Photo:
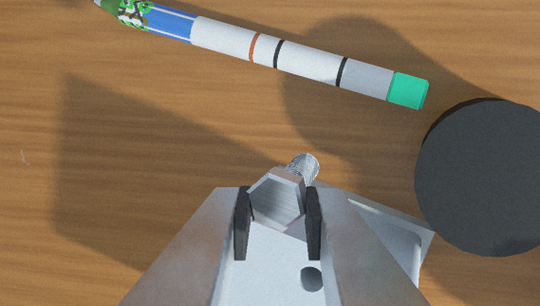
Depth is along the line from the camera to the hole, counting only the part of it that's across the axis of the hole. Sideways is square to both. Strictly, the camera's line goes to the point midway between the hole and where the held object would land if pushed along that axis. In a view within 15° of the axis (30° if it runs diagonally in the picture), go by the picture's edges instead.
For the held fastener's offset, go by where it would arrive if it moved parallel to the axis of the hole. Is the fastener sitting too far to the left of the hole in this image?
Yes
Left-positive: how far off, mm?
18 mm
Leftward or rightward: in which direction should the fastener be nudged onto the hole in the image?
Rightward
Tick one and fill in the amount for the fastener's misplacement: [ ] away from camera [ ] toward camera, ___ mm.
Toward camera, 32 mm
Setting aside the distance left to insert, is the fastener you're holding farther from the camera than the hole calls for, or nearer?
Nearer
